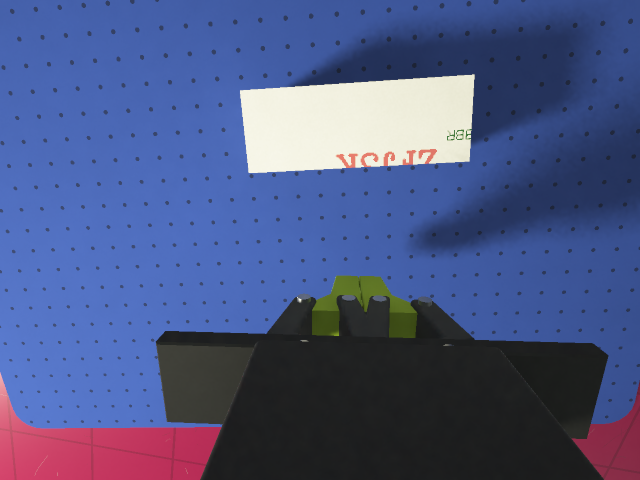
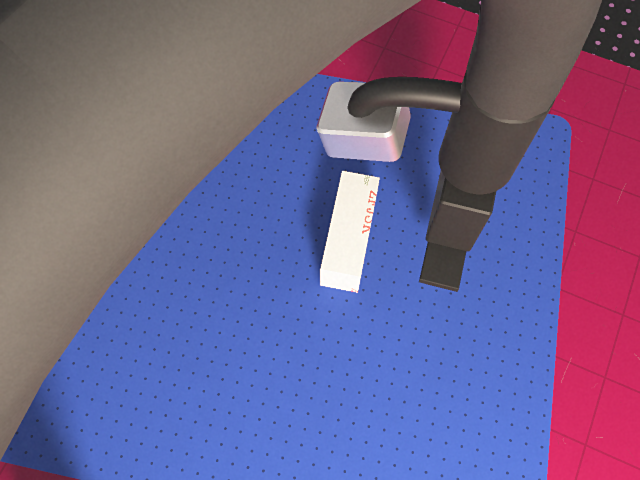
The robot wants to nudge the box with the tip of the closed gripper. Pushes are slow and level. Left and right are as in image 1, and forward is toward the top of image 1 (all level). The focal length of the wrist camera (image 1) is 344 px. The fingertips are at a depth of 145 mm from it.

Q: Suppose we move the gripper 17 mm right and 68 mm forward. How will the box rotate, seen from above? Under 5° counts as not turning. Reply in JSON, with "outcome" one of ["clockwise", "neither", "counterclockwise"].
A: {"outcome": "counterclockwise"}

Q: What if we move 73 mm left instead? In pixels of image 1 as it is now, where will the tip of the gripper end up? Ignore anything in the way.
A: [188, 284]

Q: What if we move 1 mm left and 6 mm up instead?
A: [356, 293]

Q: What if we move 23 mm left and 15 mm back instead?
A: [304, 319]
